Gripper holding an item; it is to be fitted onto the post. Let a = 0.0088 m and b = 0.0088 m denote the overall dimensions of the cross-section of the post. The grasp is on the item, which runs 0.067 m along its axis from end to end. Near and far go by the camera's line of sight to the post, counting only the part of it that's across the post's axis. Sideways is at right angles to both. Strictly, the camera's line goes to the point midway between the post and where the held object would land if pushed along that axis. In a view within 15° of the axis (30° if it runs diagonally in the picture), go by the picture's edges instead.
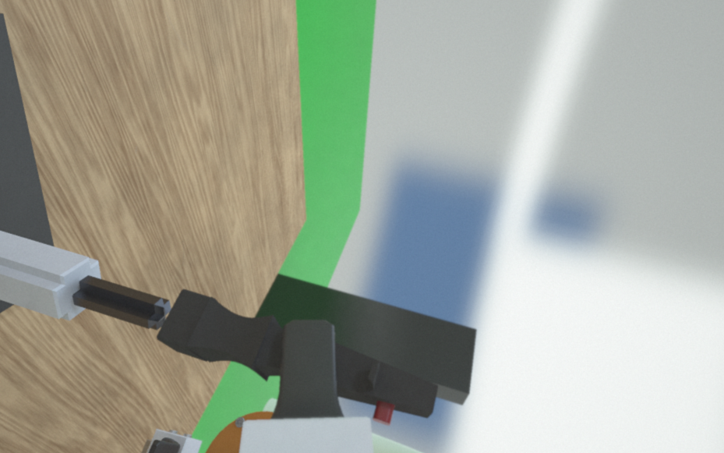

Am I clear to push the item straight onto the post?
Not yet. Roll the item 33° clockwise, as seen from its rear end. Then slide it straight on.
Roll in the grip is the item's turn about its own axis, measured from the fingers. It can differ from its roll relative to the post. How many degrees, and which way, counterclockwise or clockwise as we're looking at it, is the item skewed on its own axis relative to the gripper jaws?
20 degrees counterclockwise
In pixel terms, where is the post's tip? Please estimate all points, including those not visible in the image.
(165,315)
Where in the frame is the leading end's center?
(179,320)
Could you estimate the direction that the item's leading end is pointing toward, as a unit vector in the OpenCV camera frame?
[-0.95, -0.24, 0.20]
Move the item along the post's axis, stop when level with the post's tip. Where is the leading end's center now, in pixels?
(164,315)
